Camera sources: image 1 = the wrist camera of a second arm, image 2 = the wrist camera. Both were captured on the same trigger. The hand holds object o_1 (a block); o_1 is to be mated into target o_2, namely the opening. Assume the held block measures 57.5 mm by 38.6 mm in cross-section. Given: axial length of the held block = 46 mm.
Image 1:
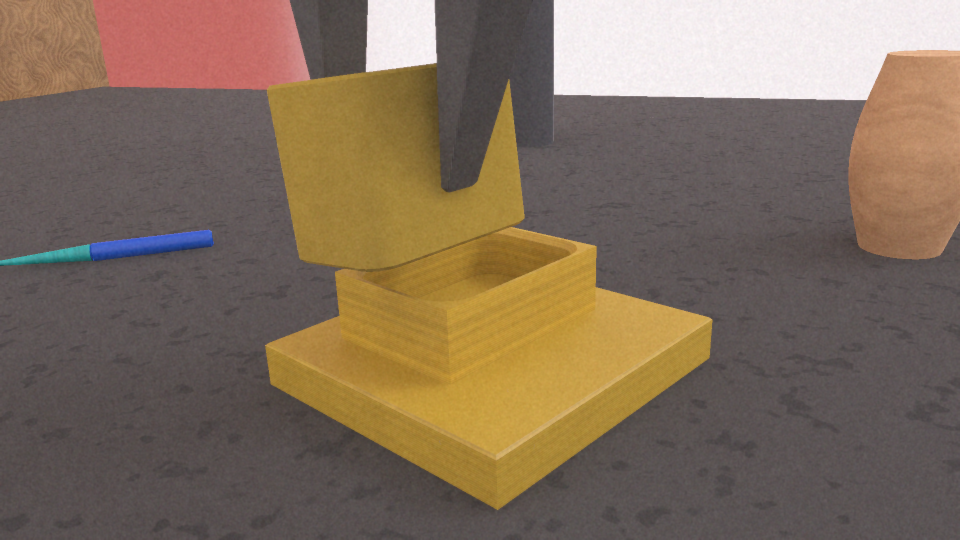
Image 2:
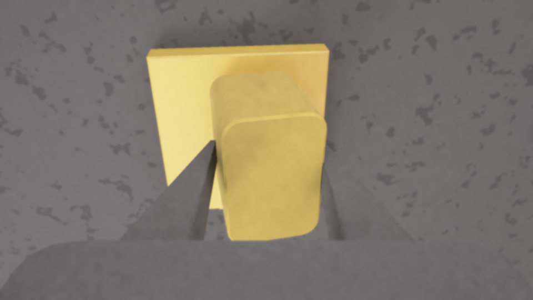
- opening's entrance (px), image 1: (469, 258)
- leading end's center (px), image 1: (415, 239)
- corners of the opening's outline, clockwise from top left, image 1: (350, 271), (486, 224), (581, 246), (446, 303)
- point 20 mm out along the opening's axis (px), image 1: (466, 194)
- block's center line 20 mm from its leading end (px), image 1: (404, 167)
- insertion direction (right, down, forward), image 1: [0.04, 0.94, 0.35]
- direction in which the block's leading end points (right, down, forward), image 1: [0.13, 0.95, 0.27]
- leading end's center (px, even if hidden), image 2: (253, 129)
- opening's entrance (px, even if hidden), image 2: (259, 158)
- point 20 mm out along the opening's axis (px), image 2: (262, 179)
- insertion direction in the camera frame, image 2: [-0.09, -0.51, 0.85]
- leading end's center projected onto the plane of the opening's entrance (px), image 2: (251, 117)
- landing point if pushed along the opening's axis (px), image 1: (418, 283)
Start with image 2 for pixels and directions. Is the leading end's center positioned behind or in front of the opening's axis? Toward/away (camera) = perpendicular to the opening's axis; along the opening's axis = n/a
in front
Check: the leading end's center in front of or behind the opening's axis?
in front
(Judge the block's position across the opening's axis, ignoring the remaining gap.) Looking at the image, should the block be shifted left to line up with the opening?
No
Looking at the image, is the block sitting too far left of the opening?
Yes
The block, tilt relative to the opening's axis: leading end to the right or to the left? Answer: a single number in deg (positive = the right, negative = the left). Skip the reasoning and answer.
-6.9
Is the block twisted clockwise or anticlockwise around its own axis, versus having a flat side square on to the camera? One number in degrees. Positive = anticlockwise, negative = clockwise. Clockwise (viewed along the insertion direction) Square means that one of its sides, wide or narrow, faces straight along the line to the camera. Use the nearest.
-18.2
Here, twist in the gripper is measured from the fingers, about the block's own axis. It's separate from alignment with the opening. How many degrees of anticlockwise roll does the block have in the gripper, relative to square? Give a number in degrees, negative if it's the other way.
0.1
